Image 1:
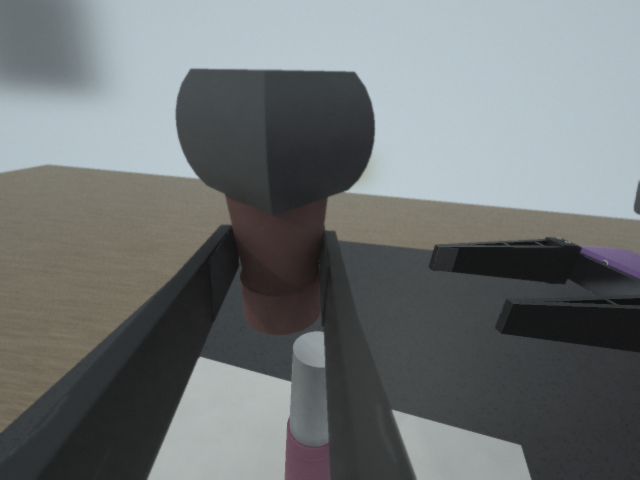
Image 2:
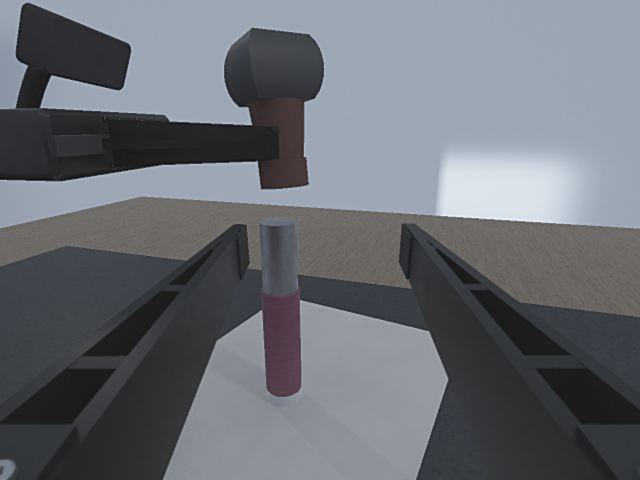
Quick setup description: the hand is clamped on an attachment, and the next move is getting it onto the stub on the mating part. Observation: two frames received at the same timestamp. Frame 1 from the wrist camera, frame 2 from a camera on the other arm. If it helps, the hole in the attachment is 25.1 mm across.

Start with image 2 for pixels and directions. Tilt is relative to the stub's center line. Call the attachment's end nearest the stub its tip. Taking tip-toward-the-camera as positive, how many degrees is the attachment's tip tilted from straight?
5 degrees
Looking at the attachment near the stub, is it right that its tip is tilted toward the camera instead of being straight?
Yes
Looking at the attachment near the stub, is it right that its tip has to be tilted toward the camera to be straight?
No
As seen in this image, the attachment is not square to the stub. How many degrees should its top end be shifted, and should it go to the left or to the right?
4 degrees, to the right
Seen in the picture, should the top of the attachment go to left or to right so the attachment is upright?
right
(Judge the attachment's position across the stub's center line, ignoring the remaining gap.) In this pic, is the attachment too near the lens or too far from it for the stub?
Too far
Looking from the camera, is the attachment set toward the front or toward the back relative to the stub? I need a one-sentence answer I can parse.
It is set toward the back.
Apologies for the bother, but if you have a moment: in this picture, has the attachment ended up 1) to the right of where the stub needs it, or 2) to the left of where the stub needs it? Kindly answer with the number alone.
1
